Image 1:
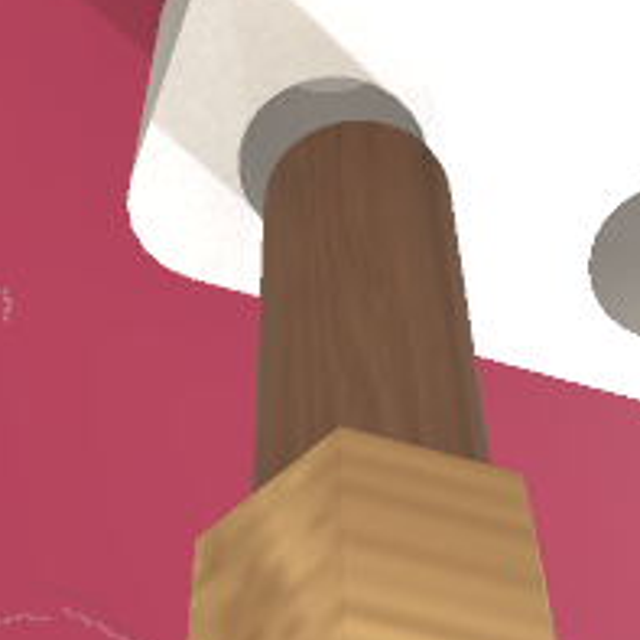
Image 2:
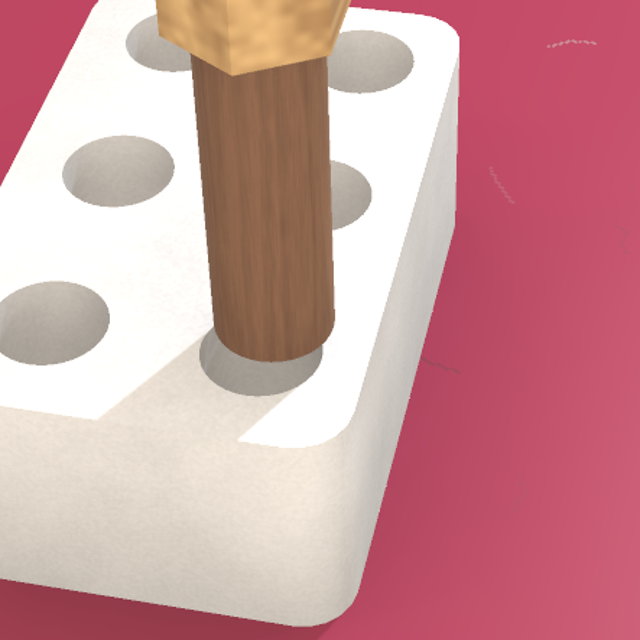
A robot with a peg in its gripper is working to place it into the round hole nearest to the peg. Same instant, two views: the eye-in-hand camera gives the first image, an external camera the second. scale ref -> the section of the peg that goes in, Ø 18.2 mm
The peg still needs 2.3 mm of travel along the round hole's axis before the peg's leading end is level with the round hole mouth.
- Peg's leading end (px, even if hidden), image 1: x=357, y=195
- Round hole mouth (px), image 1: x=333, y=163
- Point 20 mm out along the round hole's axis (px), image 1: x=336, y=267
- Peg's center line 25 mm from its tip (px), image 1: x=364, y=334
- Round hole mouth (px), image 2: x=261, y=351
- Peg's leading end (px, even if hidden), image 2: x=274, y=328
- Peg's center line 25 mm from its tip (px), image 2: x=267, y=202
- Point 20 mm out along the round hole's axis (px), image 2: x=254, y=252
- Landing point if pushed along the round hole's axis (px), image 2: x=275, y=339
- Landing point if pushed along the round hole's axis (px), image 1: x=356, y=185
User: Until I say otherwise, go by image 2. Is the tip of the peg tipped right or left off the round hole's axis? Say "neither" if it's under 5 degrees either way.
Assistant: neither
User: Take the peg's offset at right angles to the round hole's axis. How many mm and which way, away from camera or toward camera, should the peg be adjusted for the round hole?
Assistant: 2.4 mm toward the camera.
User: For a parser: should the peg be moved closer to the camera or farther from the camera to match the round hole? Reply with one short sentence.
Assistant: It should be moved closer to the camera.
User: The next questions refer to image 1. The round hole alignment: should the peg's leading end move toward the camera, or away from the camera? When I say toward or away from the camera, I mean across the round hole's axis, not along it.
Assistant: Toward
